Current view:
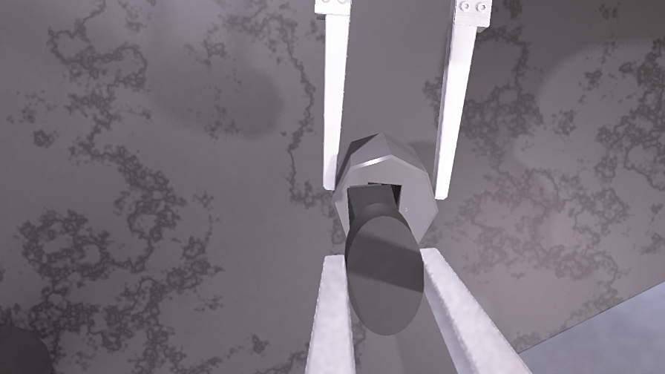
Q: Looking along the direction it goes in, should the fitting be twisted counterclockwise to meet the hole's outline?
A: No.
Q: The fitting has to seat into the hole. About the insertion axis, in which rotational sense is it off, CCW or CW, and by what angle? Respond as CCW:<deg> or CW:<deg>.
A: CCW:9
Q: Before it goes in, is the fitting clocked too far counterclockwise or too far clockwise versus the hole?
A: counterclockwise
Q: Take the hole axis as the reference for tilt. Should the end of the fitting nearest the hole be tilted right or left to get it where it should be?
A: right
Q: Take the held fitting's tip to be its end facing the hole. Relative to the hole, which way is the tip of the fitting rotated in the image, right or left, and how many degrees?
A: Left, 3 degrees
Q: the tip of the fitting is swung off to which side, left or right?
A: left
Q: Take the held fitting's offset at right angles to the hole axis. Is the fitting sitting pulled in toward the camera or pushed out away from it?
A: Pulled in toward the camera, 8.7 mm.
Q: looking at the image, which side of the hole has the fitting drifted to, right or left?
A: left
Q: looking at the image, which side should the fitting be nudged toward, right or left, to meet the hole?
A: right
